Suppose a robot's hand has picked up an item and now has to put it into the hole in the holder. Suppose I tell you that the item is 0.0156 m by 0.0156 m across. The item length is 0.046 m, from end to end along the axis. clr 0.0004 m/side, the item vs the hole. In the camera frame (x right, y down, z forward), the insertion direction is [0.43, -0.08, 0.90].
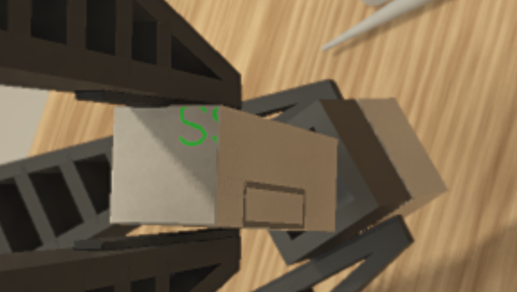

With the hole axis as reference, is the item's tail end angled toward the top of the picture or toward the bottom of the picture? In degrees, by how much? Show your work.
Tip at (293, 184)
30 mm back along its center line: (216, 173)
If it were straight, that would be at (192, 201)
The difference has a component of 23.9 px toward the top of the picture
At about 6.9 px/mm, that's 23.9 / 6.9 = 3.5 mm
Its tail end leans asin(3.5 / 30) = 7° that way, so its tip points toward the bottom of the picture
Final answer: 7° up
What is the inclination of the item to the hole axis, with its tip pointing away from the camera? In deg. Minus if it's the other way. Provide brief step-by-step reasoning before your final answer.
If it were straight, the item would be seen about 30° from end-on
It's seen about 22° from end-on
Its tail end leans 30 - 22 = 8° nearer to the camera, so its tip points further from the camera
Final answer: 8
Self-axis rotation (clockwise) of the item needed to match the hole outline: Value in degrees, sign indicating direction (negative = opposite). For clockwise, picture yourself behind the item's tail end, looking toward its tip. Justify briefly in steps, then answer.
Across its tip, its midline runs from (292, 230) to (294, 139)
Matched to the hole, that would run from (314, 224) to (273, 145)
So it's rolled about 31° clockwise
Final answer: -31
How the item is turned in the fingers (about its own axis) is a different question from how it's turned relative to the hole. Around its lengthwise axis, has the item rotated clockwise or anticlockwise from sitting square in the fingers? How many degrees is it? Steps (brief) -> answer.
Across its tip, its midline runs from (292, 230) to (294, 139)
Square in the fingers, that would run from (292, 230) to (294, 139)
So it's rolled about 0°
Final answer: 0°
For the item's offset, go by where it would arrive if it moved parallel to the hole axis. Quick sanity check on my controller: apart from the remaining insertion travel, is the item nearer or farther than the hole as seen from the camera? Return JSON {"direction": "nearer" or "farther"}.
{"direction": "nearer"}
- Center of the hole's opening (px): (302, 184)
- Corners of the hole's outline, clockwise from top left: (252, 169), (313, 126), (354, 199), (291, 240)
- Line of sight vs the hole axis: 29°
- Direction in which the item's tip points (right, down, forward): [0.31, 0.06, 0.95]
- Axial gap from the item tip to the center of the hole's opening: 22.8 mm
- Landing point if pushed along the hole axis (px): (352, 175)
